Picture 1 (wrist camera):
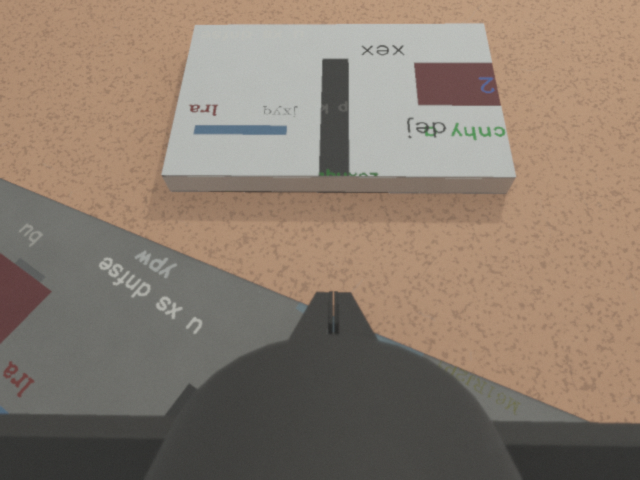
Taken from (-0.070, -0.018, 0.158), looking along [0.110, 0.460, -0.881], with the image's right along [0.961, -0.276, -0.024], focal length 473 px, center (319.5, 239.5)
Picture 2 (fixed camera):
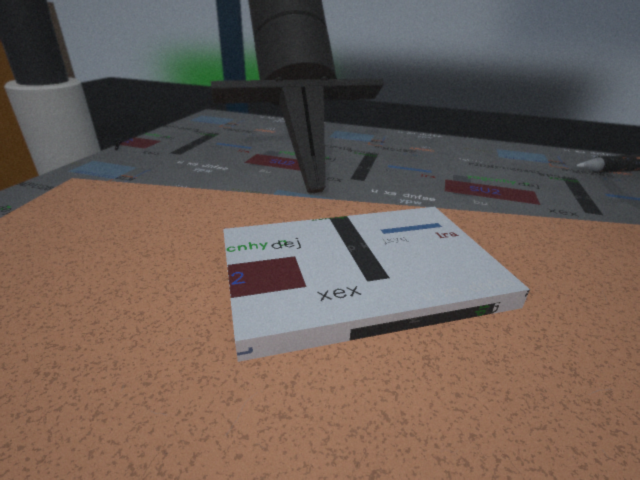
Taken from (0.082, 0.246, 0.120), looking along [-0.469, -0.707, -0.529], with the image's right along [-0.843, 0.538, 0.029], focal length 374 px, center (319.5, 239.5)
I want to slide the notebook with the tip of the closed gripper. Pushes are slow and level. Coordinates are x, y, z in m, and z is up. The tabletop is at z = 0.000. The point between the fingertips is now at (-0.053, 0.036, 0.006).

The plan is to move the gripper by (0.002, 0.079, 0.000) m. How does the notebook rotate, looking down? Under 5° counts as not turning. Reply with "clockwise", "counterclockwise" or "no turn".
clockwise

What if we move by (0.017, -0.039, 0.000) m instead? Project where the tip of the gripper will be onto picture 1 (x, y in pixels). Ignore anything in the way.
(424, 404)
